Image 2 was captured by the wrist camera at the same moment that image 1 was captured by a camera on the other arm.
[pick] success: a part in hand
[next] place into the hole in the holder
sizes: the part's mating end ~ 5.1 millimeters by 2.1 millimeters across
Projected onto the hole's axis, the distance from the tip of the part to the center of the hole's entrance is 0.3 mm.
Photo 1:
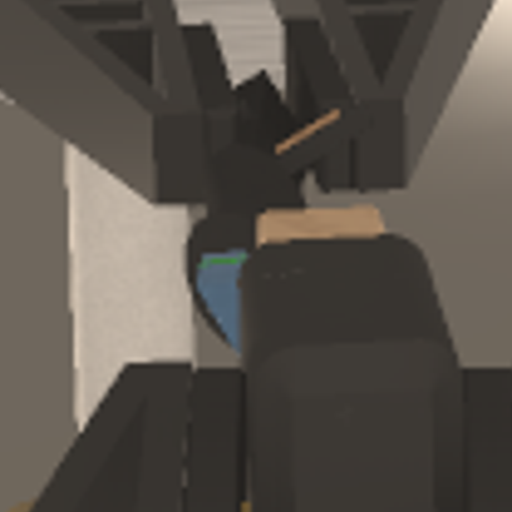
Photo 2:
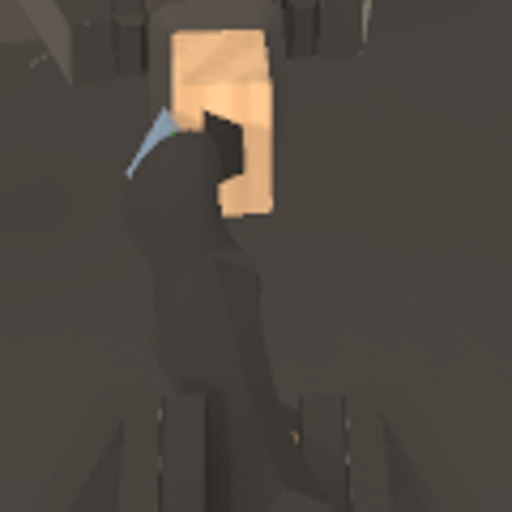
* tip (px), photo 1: [238, 319]
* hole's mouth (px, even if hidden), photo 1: [321, 302]
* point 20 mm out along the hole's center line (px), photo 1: [294, 178]
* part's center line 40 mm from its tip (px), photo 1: [270, 142]
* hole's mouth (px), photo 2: [224, 150]
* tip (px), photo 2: [159, 145]
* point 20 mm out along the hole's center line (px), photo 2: [241, 330]
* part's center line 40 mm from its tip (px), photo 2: [257, 495]
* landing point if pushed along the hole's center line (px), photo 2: [158, 142]
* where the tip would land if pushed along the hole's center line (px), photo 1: [239, 321]
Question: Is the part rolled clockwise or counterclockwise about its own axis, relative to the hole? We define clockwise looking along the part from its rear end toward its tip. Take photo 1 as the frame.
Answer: clockwise
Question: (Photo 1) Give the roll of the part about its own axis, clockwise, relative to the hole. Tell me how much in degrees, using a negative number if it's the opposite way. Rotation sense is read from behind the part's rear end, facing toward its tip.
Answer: +30.0
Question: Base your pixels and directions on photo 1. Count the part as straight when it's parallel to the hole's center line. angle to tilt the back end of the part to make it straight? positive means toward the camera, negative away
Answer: +5.5°
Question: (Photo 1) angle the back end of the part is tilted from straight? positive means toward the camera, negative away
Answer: -5.5°
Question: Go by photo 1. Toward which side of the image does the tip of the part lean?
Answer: Left
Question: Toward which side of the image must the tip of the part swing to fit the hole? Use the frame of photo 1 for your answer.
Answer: Right
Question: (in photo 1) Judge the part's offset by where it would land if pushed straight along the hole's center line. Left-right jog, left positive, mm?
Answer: -4.3 mm
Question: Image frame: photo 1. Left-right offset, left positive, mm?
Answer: 4.3 mm
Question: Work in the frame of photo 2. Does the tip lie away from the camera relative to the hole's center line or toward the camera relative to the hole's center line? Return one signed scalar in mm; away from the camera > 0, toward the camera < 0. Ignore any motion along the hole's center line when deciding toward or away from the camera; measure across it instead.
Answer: -0.9
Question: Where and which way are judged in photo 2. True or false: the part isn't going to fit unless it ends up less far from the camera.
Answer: False
